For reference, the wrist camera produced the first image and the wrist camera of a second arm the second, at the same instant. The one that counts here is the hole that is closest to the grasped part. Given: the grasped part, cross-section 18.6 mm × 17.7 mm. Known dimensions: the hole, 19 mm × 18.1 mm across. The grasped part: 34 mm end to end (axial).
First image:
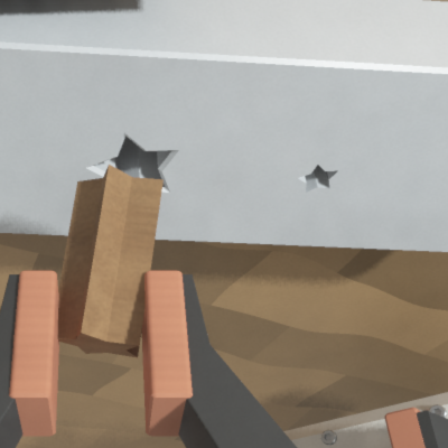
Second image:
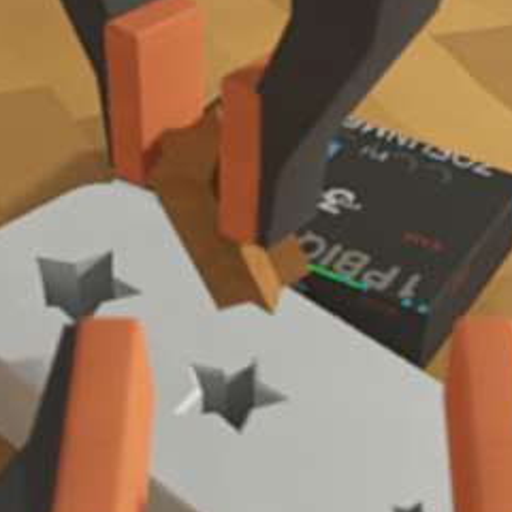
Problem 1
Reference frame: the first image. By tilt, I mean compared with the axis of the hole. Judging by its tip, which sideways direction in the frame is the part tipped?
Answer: Right
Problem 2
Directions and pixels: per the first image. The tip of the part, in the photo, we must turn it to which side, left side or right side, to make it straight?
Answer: left
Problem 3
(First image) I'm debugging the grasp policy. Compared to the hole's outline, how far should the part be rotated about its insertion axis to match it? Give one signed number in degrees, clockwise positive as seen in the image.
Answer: 4°
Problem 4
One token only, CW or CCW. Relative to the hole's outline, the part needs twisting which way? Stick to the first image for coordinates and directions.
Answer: CW
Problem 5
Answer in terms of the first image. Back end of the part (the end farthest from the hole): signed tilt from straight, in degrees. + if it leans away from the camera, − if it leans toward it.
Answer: 19°
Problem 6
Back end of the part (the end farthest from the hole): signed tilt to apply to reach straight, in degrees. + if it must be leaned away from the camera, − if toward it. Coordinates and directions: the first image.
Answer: -19°
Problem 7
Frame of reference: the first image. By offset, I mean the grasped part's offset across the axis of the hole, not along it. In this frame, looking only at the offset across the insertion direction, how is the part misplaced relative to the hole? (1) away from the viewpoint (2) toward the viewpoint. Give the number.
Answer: 2
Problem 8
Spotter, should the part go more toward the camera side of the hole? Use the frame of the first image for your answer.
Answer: No
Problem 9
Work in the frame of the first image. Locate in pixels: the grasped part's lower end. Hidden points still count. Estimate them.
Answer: (123, 187)
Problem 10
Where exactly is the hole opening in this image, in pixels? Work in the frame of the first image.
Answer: (135, 170)
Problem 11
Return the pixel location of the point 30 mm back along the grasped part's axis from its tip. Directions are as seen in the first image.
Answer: (101, 325)
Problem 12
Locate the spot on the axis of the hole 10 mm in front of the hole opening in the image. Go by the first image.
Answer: (136, 201)
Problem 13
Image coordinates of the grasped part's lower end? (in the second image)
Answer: (260, 280)
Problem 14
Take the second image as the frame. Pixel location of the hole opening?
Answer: (229, 392)
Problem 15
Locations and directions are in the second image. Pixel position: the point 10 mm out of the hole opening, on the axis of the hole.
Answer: (229, 354)
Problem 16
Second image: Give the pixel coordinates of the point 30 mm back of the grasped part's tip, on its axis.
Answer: (204, 164)
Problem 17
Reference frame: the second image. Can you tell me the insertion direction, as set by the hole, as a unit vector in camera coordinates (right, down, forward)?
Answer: [-0.04, 0.69, 0.73]
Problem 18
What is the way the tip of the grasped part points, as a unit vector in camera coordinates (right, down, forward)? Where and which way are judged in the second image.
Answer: [0.28, 0.53, 0.80]
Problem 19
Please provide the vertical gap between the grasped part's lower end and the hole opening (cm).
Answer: 1.8 cm
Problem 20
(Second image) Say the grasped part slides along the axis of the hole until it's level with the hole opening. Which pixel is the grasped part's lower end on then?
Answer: (258, 351)
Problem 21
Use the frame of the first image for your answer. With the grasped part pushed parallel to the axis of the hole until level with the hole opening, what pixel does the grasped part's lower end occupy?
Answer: (122, 128)
